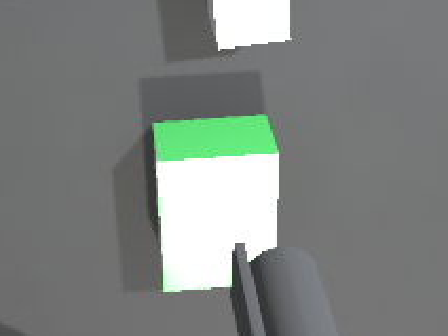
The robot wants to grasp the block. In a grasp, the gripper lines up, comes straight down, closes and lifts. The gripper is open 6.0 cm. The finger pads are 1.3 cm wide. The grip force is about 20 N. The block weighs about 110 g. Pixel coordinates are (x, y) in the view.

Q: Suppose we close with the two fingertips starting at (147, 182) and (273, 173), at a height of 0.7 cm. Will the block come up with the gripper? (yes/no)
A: yes
